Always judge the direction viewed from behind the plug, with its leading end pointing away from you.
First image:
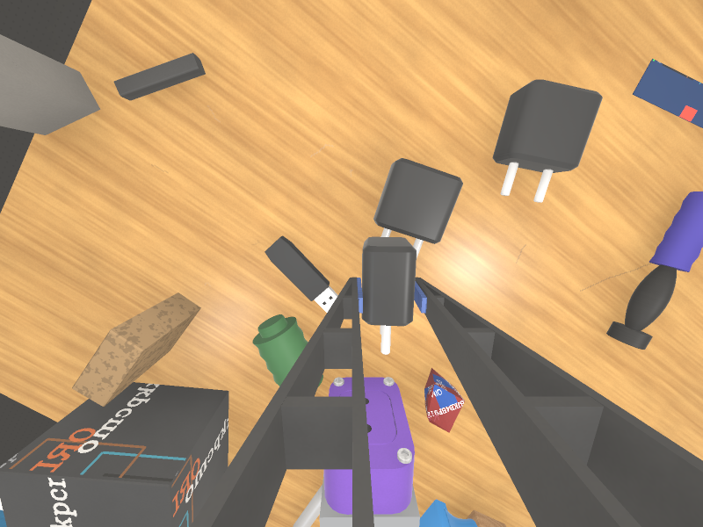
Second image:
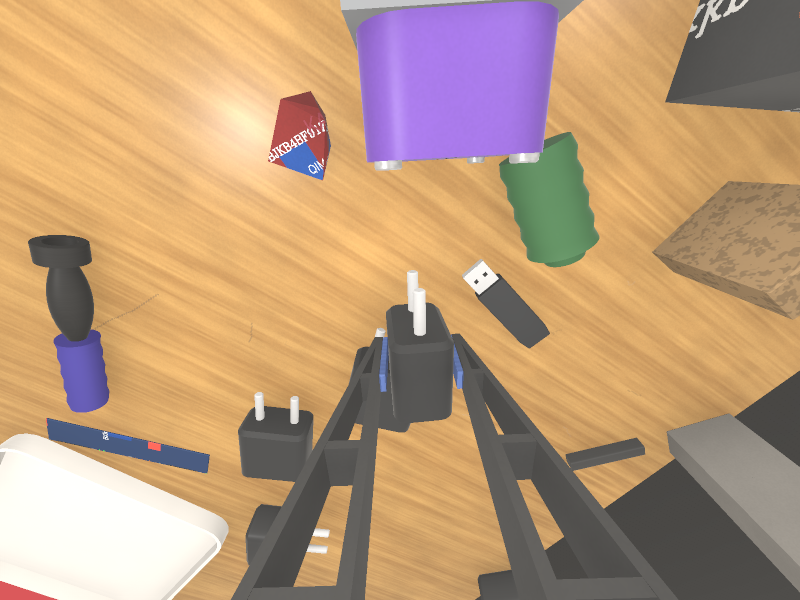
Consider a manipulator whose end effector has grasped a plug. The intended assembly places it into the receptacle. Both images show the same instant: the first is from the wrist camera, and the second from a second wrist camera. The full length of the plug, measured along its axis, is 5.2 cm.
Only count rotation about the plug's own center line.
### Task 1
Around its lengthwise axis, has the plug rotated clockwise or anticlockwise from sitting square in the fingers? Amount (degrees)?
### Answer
5° clockwise
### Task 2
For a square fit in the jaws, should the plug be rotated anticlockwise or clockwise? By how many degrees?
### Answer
5° anticlockwise
